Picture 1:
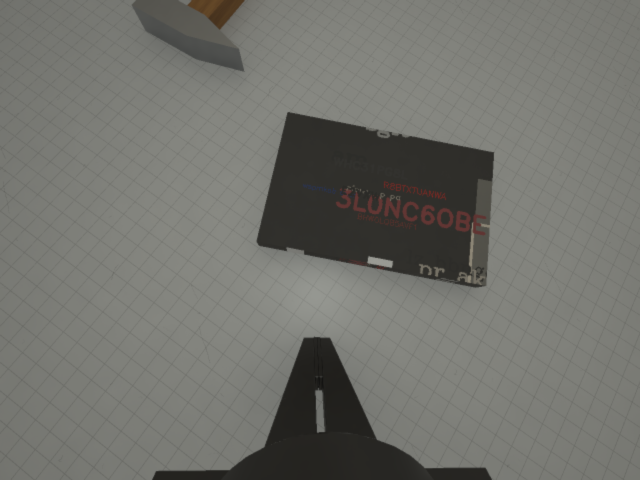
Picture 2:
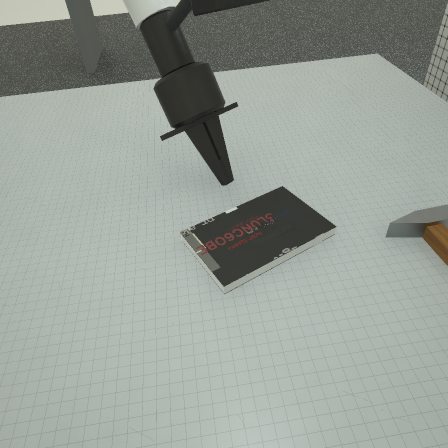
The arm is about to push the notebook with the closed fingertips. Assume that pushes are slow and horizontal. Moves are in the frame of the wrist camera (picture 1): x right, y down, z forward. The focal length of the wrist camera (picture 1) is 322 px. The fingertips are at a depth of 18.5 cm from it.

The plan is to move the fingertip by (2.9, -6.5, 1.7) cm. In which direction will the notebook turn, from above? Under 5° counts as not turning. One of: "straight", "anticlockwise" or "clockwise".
straight
